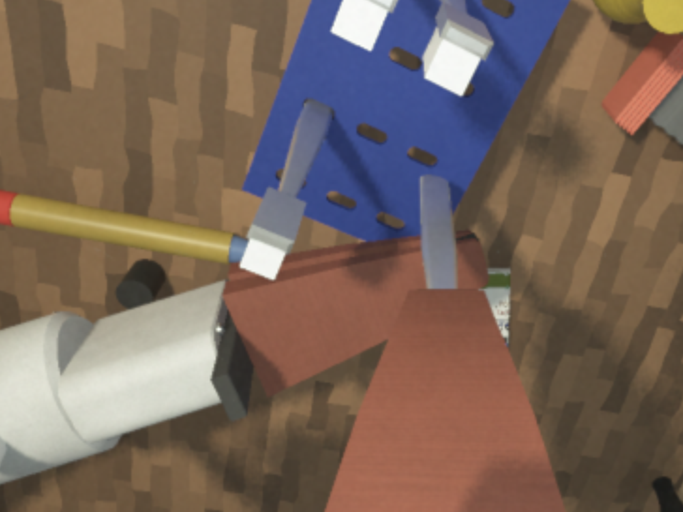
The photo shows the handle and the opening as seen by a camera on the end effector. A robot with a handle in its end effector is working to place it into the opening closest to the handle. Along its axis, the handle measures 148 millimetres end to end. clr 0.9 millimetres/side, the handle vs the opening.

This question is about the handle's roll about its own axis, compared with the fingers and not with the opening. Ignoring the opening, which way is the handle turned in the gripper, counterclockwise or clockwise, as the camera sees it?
It's turned clockwise in the gripper.
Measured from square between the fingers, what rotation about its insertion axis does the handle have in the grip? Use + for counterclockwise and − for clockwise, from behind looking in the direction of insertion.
-13°
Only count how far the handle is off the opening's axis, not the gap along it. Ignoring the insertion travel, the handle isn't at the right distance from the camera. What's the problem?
It's too far from the camera.
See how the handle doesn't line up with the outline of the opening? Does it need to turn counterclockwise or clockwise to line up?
clockwise
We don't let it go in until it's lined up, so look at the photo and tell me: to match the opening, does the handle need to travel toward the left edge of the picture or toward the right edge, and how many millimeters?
Toward the left edge, 4 mm
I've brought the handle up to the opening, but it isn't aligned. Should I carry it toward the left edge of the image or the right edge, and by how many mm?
The left edge, 4 mm
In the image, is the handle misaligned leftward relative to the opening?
No
